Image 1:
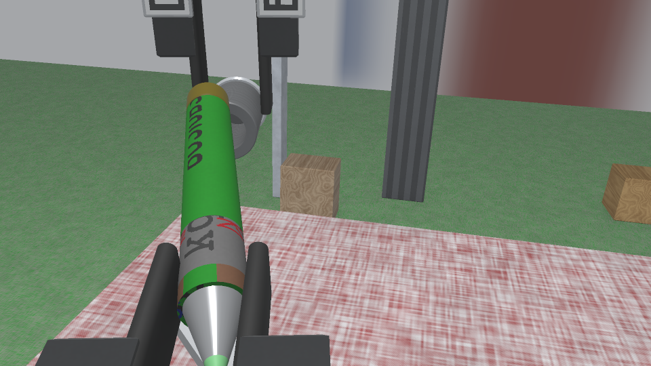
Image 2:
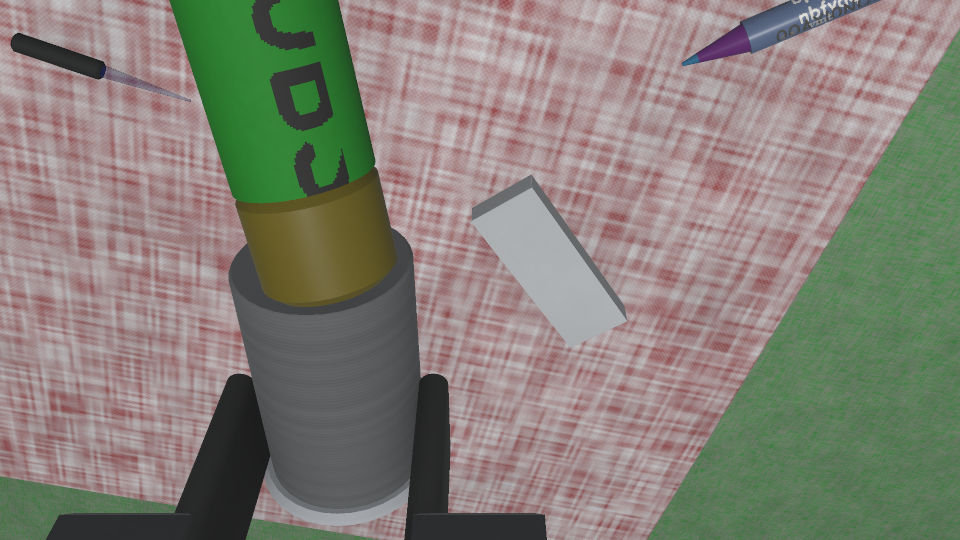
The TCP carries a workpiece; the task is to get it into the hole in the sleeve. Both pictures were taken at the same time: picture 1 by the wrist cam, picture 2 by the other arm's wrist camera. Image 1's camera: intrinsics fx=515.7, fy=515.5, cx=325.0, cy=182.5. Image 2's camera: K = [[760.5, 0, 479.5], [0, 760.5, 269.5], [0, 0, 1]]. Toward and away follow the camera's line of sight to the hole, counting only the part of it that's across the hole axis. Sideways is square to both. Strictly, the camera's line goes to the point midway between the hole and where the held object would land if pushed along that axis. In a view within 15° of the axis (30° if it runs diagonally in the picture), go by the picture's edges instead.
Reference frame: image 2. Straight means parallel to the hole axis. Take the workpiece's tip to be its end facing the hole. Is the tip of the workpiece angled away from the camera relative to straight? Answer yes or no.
no

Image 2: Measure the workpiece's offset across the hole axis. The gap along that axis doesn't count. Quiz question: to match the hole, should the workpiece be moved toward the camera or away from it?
Away from it

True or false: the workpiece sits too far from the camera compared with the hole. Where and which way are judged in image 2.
False

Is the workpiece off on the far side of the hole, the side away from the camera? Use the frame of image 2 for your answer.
No

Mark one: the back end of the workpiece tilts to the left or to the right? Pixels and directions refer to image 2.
left

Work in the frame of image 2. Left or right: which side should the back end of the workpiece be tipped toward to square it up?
Right

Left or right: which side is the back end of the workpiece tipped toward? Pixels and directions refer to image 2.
Left

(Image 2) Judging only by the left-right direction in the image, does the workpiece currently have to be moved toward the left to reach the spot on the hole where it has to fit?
Yes

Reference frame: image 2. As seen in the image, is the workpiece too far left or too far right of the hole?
Too far right
